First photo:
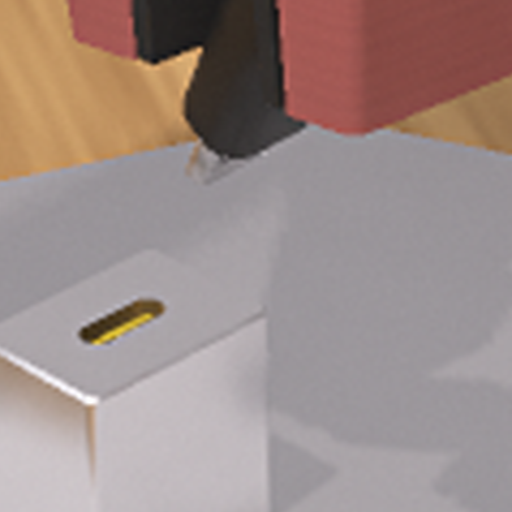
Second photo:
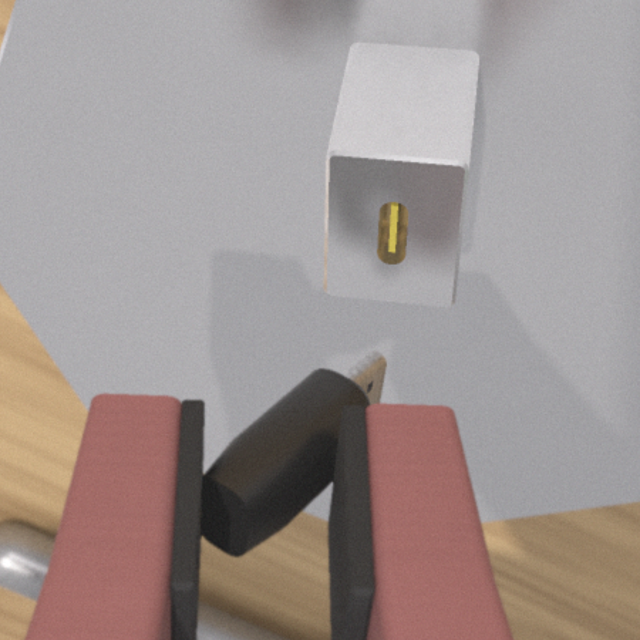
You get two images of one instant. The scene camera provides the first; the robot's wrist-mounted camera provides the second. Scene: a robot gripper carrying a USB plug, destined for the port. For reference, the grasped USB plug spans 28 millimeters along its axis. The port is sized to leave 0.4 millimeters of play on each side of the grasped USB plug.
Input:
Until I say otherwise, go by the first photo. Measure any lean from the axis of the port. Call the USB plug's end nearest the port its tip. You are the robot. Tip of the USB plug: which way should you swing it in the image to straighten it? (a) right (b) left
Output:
a
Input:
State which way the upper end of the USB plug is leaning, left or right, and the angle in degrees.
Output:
Right, 13.3 degrees
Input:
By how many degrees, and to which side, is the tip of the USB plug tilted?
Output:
13.3° to the left
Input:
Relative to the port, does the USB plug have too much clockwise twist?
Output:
Yes.
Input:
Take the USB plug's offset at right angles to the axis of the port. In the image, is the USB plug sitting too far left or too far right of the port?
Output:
Right
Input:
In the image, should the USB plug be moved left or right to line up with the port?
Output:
Left
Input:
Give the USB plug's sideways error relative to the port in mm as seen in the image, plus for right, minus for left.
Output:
+9.1 mm
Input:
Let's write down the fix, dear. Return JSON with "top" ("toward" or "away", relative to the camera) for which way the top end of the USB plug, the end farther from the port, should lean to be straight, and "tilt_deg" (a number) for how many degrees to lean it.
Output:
{"top": "away", "tilt_deg": 25.3}
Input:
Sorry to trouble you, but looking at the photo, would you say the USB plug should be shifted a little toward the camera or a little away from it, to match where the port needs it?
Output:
toward
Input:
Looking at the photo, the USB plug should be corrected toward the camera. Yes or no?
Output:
Yes
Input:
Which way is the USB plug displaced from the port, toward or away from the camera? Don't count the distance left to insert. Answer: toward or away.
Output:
away
